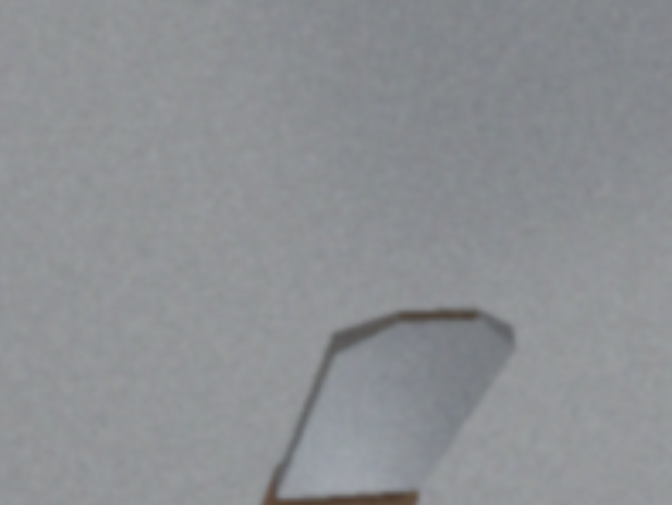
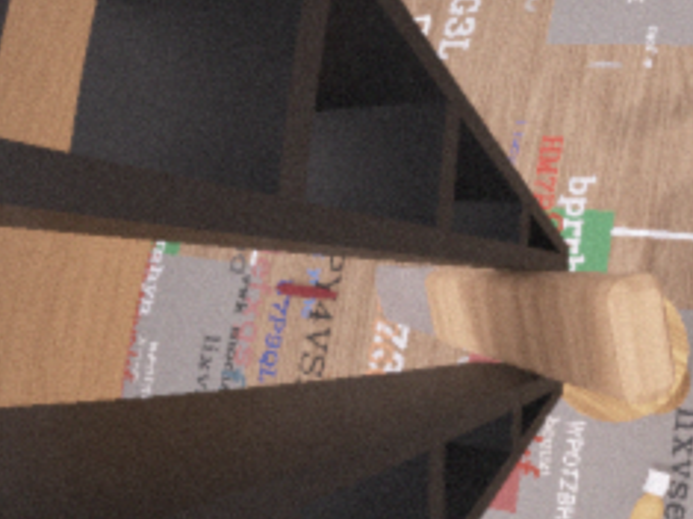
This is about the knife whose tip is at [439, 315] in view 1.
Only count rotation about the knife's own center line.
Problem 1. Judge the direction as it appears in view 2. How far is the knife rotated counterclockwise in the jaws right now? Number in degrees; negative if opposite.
15
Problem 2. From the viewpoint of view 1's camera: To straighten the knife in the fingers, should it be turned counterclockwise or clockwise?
counterclockwise
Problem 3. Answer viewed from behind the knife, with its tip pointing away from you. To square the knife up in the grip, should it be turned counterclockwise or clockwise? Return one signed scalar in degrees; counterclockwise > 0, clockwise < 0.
-15
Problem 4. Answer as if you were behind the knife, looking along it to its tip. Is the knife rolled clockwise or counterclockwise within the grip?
counterclockwise
